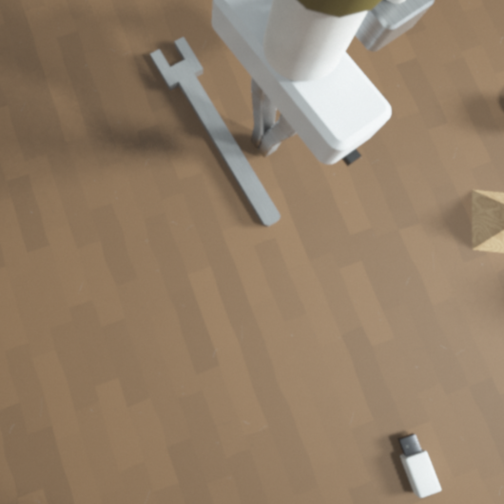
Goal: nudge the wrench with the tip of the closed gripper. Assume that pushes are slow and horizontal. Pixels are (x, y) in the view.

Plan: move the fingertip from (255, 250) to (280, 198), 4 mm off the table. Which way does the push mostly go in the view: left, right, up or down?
up

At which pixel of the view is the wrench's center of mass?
(213, 124)

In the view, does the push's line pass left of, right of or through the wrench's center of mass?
Right of it

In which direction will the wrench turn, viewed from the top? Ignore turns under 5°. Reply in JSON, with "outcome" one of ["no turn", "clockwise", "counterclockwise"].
{"outcome": "counterclockwise"}
